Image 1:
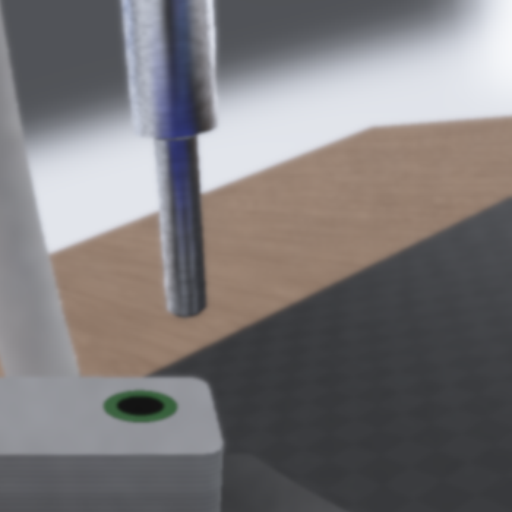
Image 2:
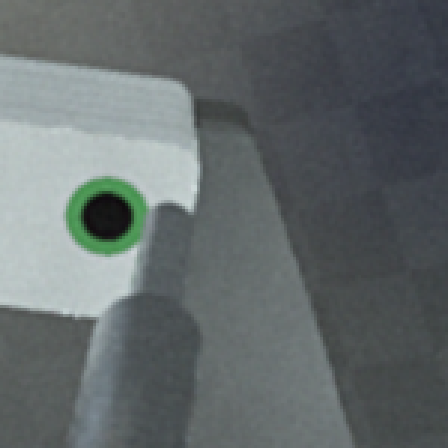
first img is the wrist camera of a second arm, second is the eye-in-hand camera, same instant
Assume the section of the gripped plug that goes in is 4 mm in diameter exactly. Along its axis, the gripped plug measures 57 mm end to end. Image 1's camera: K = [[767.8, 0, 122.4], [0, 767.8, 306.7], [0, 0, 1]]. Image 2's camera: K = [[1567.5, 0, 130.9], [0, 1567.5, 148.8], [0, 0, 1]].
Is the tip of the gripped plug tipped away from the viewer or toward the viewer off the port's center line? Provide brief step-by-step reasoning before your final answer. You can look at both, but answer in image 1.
If it were straight, the gripped plug would be seen about 72° from end-on
It's seen about 65° from end-on
Its tail end leans 72 - 65 = 7° toward the viewer, so its tip points away from the viewer
Answer: Away

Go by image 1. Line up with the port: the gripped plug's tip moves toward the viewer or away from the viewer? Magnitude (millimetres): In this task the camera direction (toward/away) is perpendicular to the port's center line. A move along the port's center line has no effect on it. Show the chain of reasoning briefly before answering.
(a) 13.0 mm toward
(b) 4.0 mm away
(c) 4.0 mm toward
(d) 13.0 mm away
Image 1: tip at (187, 311), port at (140, 405)
Image 2: tip at (170, 220), port at (107, 216)
Let g be the gap along the axis, d the offset away from image 1's camera, and s the offset to the right in image 1
s ≈ 4.4 mm
In image 1 it looks 9.2 mm out along the axis: 0.9 g + 0.43 d - 0.01 s = 9.2
In image 2 it looks 0.1 mm out along the axis: 0.37 g - 0.92 d + 0.15 s = 0.1
Solving: g = 8.4 mm, d = 4.0 mm
Answer: c

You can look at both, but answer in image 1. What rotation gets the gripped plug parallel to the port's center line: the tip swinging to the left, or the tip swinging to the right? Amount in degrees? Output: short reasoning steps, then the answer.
Tip at (187, 311)
20 mm back along its center line: (173, 105)
If it were straight, that would be at (192, 101)
The difference has a component of 19.6 px to the left
At about 11.25 px/mm, that's 19.6 / 11.25 = 1.7 mm
Its tail end leans asin(1.7 / 20) = 5° that way, so its tip points to the right
Answer: 5 deg left

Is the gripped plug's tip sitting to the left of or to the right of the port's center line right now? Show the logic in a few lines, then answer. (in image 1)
Tip at (187, 311), port at (140, 405)
Gap along the axis ≈ 8.4 mm
Pushed straight in, it lands at (185, 390)
Its miss has a component of 44.3 px to the right
Scale that way ≈ 10.06 px/mm
Offset = 44.3 / 10.06 = 4.4 mm
Answer: Right
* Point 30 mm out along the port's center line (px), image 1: (143, 84)
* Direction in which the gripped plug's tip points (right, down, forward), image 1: [0.09, 0.91, 0.41]
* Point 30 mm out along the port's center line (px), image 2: (101, 382)
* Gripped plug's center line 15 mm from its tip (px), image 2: (152, 318)
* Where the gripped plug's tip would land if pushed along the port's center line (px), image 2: (167, 183)

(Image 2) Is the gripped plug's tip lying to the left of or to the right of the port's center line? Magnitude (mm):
5.2 mm right
